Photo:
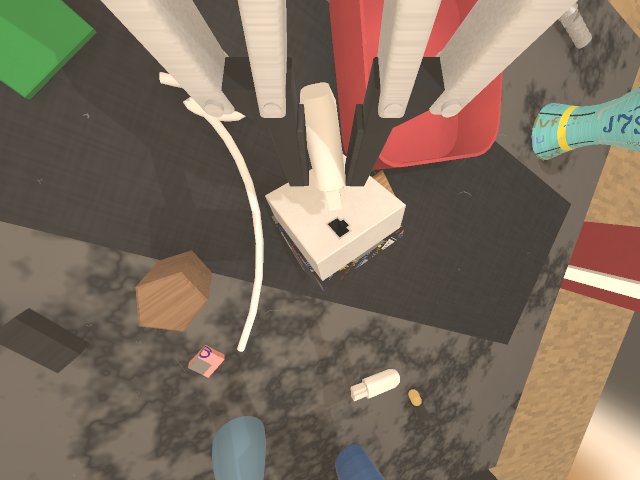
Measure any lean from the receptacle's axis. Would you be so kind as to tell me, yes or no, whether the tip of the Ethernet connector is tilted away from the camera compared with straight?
No
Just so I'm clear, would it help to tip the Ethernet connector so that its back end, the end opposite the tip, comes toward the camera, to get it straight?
Yes
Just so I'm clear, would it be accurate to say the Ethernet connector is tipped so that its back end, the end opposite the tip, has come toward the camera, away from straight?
No
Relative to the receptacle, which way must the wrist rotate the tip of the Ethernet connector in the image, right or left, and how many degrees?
Left, 2.8 degrees
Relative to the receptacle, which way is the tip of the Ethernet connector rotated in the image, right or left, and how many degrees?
Right, 2.8 degrees
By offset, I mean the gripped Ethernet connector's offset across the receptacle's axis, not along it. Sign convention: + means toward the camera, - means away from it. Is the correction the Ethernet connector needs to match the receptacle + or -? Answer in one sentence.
The correction is +.
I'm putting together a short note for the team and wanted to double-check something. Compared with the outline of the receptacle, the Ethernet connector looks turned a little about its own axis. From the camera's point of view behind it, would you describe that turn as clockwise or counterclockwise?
Clockwise
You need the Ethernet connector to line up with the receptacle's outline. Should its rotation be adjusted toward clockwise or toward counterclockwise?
It should be adjusted toward counterclockwise.
